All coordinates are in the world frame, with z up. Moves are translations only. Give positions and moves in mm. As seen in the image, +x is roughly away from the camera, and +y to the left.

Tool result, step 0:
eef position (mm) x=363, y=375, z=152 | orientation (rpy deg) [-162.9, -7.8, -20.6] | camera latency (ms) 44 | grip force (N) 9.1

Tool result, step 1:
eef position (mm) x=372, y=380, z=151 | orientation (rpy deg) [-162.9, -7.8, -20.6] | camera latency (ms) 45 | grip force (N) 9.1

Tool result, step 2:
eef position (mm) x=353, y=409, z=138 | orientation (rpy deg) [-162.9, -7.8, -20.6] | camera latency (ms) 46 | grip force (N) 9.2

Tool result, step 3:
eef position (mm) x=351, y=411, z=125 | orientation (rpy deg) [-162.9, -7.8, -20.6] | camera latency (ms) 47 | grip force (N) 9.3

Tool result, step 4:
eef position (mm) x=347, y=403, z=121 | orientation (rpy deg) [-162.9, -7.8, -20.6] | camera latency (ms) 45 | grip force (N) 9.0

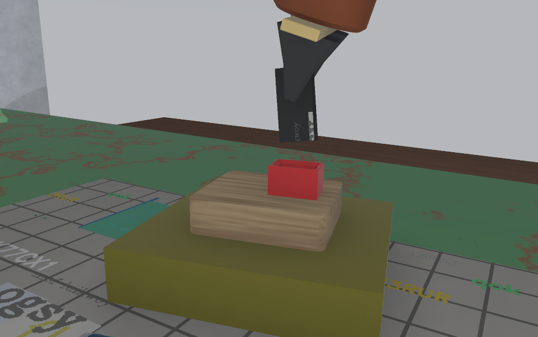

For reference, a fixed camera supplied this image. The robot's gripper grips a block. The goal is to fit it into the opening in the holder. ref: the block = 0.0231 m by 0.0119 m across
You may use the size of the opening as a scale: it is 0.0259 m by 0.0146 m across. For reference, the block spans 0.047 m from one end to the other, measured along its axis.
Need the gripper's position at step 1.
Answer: x=372, y=380, z=151
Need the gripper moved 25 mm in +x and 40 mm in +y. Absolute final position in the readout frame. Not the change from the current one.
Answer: x=372, y=443, z=121
